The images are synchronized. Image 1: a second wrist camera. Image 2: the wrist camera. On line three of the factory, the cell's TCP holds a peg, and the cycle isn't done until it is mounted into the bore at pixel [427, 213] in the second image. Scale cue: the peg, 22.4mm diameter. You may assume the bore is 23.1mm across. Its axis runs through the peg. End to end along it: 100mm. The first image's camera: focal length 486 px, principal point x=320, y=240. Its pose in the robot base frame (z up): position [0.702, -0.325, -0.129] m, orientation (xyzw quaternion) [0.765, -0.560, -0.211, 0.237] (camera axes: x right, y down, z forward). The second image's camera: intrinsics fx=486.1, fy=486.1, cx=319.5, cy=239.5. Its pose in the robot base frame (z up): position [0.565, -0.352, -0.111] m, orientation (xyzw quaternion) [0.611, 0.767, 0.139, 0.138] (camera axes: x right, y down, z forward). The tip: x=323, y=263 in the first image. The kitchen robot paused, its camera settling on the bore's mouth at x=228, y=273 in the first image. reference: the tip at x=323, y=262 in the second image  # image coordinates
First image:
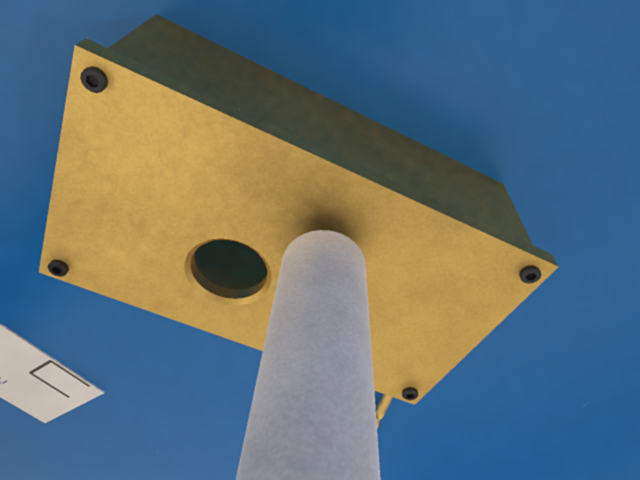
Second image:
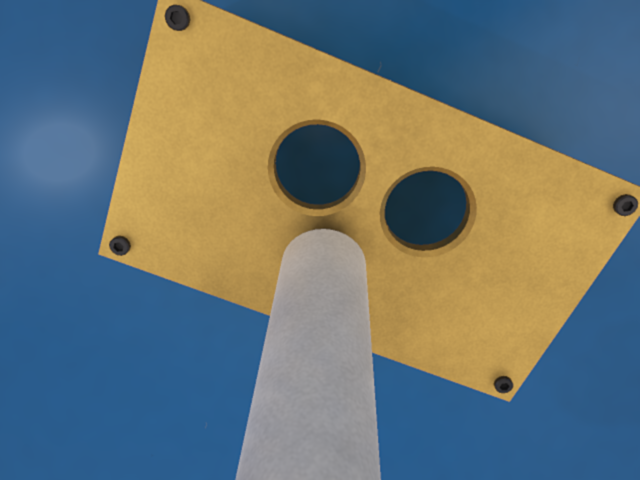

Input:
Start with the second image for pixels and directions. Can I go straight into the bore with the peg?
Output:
No. Tilt the peg's rear end 7.0° towards the camera, pivoting on its tip. Shift the peg 30 mm right and 6 mm towards the camera. Then guide it straight in.

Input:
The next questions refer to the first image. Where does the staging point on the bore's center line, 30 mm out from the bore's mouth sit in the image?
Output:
x=202, y=353

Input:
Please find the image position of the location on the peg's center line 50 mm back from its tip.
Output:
x=313, y=410

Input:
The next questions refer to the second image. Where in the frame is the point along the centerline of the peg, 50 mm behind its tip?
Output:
x=313, y=409

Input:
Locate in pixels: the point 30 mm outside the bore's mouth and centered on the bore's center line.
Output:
x=450, y=260

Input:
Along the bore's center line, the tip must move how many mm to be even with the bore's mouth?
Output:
6 mm

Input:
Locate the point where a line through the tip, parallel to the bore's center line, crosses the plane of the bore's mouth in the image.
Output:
x=324, y=253

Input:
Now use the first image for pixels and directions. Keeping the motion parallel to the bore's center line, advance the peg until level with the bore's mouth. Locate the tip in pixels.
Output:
x=324, y=249

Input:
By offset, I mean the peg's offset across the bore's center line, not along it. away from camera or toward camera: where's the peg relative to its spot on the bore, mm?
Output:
toward camera, 16 mm
